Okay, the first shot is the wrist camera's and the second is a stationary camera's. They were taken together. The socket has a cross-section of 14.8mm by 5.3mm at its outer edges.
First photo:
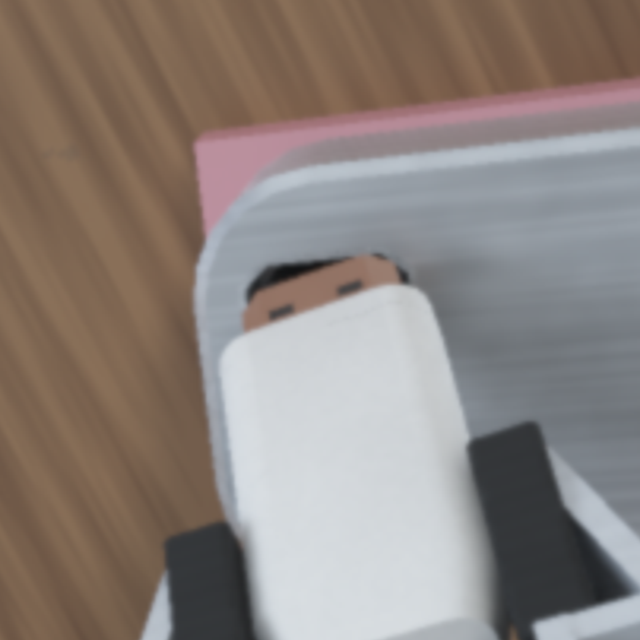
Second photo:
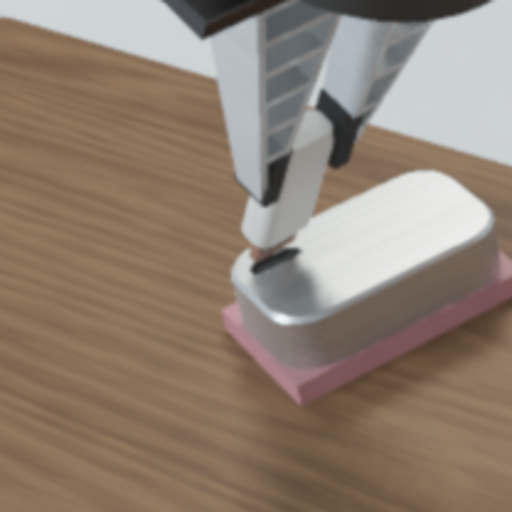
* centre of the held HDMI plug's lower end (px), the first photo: (317, 291)
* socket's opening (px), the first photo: (326, 288)
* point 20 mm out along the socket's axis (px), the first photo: (299, 345)
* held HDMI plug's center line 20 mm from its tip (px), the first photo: (346, 433)
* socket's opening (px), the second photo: (274, 259)
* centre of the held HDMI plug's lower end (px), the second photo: (269, 247)
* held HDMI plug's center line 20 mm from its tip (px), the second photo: (283, 199)
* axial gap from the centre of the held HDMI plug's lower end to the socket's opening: 3.9 mm
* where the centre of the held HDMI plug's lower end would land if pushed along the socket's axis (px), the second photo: (272, 258)
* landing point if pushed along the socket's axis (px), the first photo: (322, 280)
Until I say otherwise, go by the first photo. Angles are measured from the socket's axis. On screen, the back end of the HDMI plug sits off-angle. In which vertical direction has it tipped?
Down
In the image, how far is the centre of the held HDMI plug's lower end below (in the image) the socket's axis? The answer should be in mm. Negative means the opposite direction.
-0.6
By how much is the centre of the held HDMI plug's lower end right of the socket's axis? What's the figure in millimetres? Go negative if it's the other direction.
-0.4
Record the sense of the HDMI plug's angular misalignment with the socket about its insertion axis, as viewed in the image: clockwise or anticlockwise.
anticlockwise
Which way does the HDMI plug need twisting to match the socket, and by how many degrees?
Clockwise, 12°
